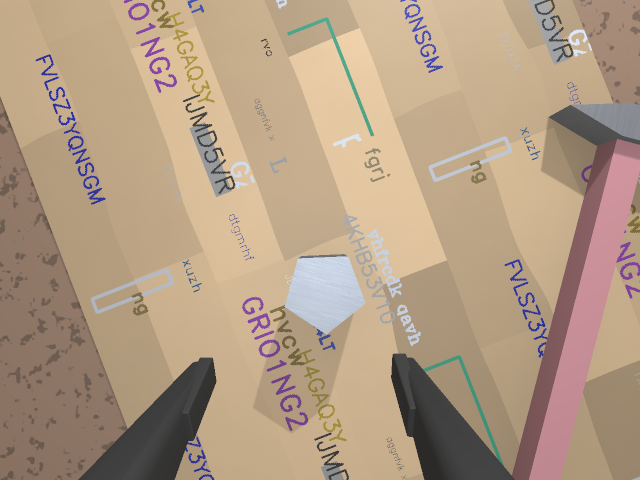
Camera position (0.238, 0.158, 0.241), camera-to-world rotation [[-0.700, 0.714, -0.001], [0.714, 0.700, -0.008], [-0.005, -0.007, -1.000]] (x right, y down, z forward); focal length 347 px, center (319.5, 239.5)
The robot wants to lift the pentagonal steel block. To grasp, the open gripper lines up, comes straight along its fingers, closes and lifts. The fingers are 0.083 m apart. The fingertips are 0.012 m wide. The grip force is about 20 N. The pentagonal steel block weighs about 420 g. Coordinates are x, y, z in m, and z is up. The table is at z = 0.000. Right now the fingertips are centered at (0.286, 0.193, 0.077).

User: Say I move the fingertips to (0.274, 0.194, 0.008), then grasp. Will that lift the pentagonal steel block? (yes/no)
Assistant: no

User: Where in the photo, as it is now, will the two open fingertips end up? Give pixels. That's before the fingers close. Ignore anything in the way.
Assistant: (260, 319) and (384, 317)
